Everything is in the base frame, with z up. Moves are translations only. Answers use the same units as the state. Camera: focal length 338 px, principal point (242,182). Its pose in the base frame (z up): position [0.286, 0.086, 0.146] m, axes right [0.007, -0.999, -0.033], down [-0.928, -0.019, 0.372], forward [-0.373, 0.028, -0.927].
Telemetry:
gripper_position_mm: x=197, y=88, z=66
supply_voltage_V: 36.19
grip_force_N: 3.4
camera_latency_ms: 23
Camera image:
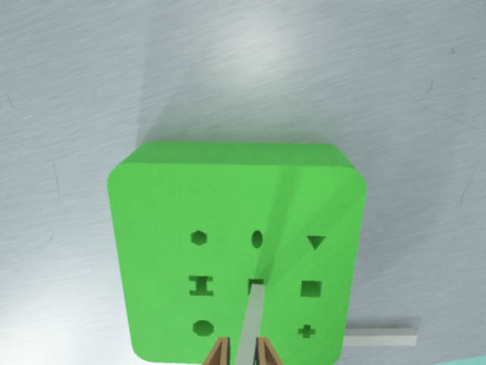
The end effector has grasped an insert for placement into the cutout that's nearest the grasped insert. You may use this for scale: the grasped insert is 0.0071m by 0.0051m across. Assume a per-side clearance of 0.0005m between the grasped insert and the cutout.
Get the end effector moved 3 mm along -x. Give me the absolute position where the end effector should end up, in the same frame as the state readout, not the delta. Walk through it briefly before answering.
Now at x=197, y=88, z=66
Move by x=-3, y=0, z=0
x: 197 - 3 = 194
y: 88 + 0 = 88
z: 66 + 0 = 66
=> x=194, y=88, z=66
